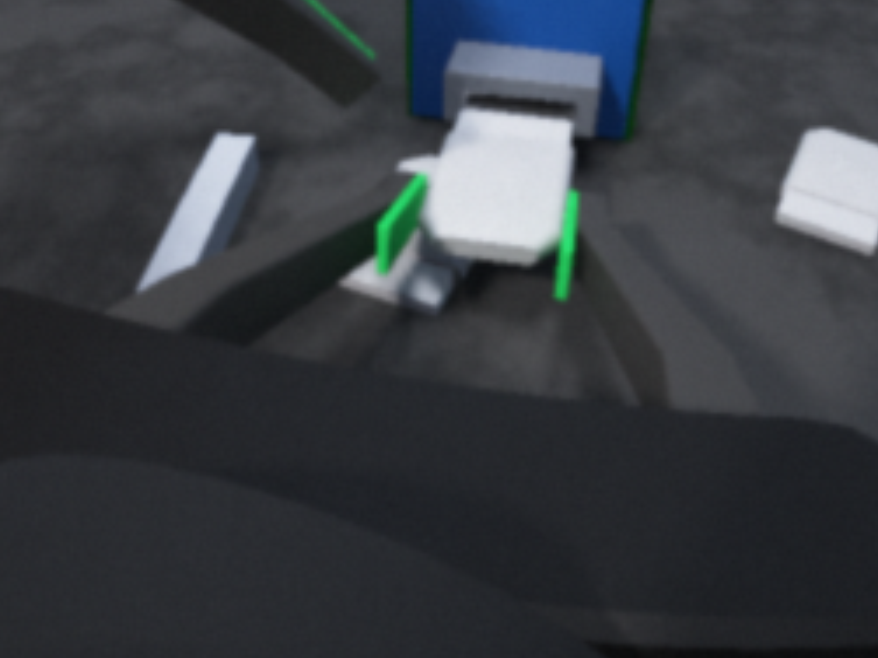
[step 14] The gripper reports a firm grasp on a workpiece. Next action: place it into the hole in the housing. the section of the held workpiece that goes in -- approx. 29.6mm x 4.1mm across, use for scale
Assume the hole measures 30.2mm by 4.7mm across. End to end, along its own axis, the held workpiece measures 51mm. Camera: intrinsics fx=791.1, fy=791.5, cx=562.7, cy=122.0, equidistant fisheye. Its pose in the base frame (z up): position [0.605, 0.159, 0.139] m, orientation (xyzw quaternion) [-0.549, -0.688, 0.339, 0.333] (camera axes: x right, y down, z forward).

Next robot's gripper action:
It's lined up and straight, so push it straight in.
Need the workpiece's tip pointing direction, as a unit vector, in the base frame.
[-1.00, -0.10, -0.01]
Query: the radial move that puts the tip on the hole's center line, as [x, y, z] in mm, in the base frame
[0.0, 0.0, -0.1]
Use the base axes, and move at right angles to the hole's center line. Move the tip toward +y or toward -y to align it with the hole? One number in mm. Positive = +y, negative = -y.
0.0
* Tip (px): (515, 121)
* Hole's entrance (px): (520, 104)
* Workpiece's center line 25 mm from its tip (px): (502, 177)
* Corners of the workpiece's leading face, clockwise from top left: (461, 108), (571, 121), (570, 134), (461, 121)
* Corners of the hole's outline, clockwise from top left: (466, 91), (575, 104), (573, 118), (465, 105)
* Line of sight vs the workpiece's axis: 34°
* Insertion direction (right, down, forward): [0.08, -0.54, 0.84]
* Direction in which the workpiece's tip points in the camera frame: [0.08, -0.54, 0.84]
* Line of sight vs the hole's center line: 33°
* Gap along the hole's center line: 8.6 mm
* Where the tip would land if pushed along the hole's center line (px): (520, 104)
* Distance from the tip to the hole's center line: 0.1 mm
